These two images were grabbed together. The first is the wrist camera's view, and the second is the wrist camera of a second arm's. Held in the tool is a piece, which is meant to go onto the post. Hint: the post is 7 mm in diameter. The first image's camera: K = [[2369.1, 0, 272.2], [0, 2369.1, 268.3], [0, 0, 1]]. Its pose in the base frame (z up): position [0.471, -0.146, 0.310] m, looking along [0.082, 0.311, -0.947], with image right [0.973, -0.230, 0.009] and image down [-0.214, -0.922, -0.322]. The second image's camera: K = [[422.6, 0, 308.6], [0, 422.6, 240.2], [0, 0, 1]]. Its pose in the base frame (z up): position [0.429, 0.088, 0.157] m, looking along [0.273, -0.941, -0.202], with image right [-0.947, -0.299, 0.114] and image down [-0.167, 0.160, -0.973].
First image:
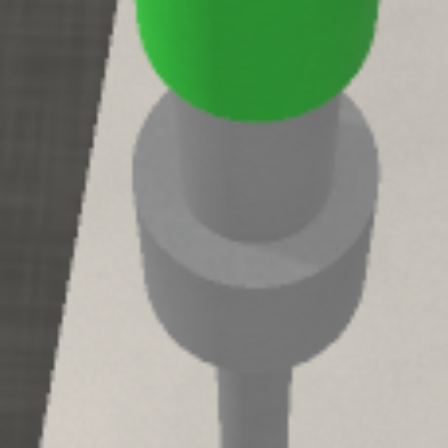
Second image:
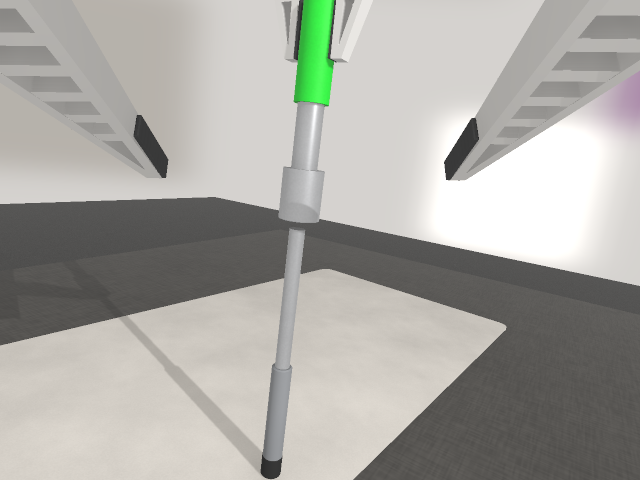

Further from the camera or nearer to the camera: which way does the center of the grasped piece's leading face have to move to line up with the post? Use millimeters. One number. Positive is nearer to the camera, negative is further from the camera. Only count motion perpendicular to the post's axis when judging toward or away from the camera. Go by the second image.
+0.1
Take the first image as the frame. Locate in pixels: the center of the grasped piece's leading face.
(254, 268)
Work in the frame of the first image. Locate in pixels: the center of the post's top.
(254, 283)
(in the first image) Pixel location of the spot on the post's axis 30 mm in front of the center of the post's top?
(255, 149)
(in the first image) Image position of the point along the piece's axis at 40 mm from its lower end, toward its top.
(256, 68)
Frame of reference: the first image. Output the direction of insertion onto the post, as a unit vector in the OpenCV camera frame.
[-0.01, 0.32, 0.95]
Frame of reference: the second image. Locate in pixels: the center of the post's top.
(297, 228)
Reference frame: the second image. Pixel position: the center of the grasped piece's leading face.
(298, 219)
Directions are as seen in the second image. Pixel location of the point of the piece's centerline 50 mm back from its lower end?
(311, 100)
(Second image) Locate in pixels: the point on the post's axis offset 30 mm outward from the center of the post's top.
(305, 159)
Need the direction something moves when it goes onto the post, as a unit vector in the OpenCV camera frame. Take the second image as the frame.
[-0.11, 0.97, 0.20]
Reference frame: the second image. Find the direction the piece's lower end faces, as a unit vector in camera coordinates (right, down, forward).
[-0.11, 0.97, 0.20]
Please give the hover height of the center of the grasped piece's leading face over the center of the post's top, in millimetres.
4.2 mm
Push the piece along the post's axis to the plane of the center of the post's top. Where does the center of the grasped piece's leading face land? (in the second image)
(297, 228)
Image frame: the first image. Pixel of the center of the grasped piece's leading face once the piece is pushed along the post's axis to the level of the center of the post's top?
(254, 284)
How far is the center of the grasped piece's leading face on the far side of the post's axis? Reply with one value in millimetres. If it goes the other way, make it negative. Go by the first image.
-0.1
